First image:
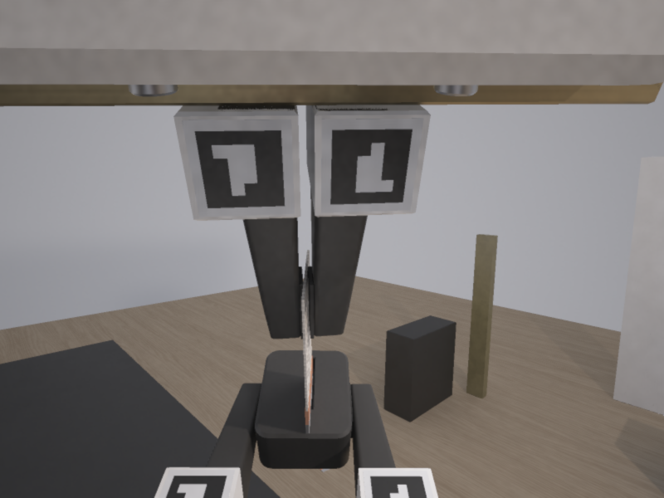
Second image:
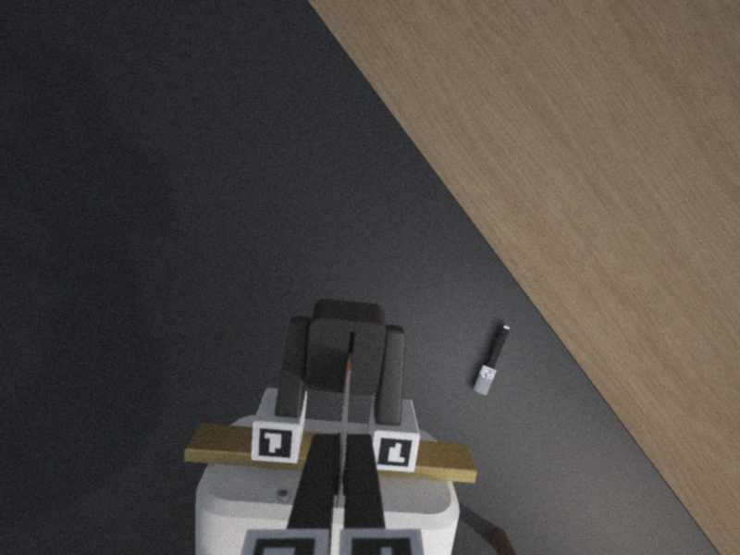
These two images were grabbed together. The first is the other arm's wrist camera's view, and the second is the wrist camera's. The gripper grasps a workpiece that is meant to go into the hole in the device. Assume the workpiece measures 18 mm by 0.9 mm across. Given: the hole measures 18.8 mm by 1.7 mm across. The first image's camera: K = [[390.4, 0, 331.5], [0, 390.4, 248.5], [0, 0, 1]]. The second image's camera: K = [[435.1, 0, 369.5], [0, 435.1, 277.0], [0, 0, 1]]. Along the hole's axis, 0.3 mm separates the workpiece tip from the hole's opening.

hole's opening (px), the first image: (311, 381)
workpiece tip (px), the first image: (309, 403)
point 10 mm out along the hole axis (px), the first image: (310, 358)
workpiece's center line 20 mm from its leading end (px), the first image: (308, 356)
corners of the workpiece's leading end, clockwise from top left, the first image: (309, 377), (312, 377), (309, 433), (305, 433)
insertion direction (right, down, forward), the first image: [-0.02, 0.84, 0.54]
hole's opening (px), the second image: (349, 355)
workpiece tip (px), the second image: (347, 374)
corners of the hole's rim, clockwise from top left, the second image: (350, 332), (355, 332), (349, 376), (345, 376)
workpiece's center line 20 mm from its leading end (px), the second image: (344, 412)
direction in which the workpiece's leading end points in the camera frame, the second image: [-0.01, -0.42, 0.91]
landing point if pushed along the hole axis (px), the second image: (347, 373)
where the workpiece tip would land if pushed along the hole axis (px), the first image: (309, 404)

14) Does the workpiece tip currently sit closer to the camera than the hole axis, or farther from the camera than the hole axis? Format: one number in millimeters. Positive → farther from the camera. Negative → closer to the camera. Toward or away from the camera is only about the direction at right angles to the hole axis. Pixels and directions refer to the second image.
8

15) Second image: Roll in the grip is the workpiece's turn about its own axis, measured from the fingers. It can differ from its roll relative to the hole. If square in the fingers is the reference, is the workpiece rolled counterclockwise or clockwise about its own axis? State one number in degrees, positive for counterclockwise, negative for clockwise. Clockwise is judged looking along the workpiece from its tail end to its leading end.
-6.8
